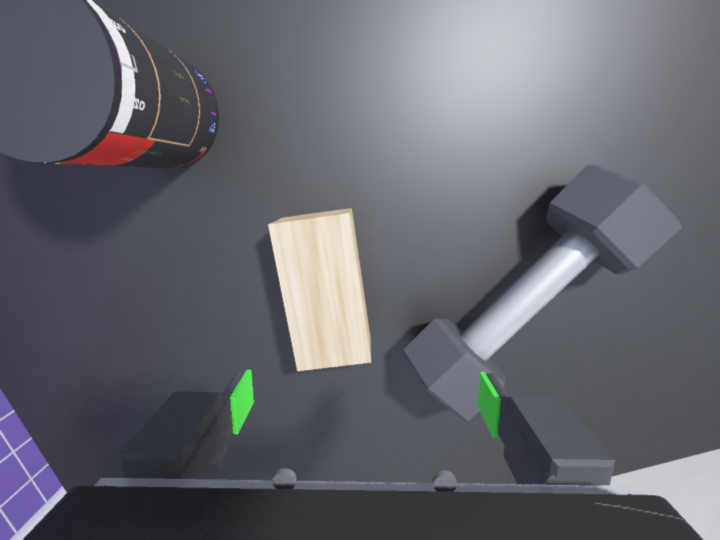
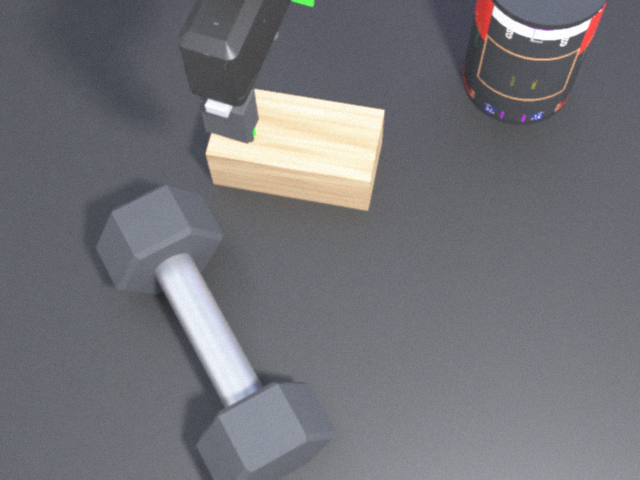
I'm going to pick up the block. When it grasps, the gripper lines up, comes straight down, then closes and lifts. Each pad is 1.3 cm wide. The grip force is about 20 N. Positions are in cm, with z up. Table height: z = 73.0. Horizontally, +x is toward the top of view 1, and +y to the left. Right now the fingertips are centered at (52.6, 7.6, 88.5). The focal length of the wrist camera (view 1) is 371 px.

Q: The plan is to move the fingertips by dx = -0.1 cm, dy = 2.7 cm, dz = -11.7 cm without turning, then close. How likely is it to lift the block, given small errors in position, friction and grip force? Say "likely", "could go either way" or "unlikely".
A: could go either way

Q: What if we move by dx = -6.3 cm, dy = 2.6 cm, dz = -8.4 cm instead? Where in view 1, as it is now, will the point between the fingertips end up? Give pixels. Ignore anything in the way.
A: (323, 403)

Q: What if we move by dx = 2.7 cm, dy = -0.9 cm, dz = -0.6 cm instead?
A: (390, 310)

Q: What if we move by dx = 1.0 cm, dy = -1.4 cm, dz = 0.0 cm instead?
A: (406, 362)

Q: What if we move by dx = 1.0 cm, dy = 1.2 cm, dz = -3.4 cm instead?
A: (338, 324)

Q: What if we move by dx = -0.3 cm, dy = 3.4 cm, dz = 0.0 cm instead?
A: (270, 394)

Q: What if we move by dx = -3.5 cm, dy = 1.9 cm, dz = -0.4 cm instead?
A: (316, 461)

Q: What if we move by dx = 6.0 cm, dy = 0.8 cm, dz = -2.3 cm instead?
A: (345, 212)

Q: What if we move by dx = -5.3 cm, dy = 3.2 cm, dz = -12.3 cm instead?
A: (320, 359)
